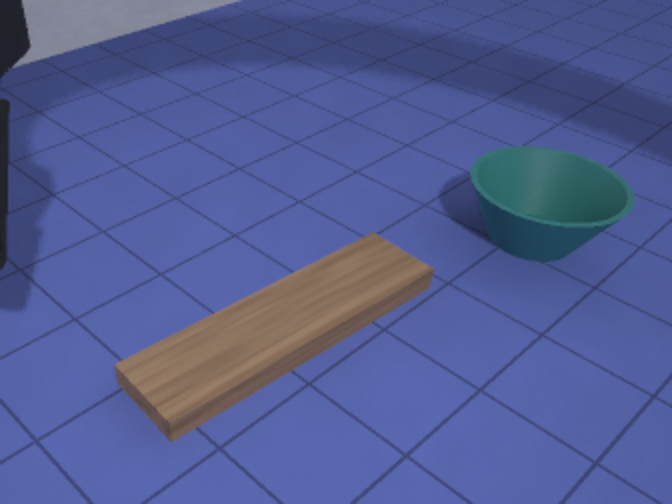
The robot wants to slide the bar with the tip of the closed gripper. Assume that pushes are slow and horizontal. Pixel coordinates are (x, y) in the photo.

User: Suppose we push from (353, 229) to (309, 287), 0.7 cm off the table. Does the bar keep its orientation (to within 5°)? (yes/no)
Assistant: no
